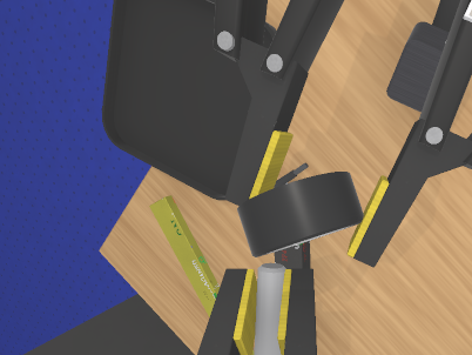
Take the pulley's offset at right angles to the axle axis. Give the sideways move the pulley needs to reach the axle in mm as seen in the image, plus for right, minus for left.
-12.4 mm
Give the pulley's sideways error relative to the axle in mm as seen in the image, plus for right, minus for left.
+12.4 mm
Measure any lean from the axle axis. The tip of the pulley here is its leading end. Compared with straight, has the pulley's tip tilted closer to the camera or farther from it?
Closer to the camera.
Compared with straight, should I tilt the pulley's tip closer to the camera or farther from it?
Farther from the camera.
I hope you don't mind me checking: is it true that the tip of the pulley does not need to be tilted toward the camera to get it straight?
Yes
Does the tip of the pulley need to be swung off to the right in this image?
No.
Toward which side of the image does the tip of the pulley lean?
Right
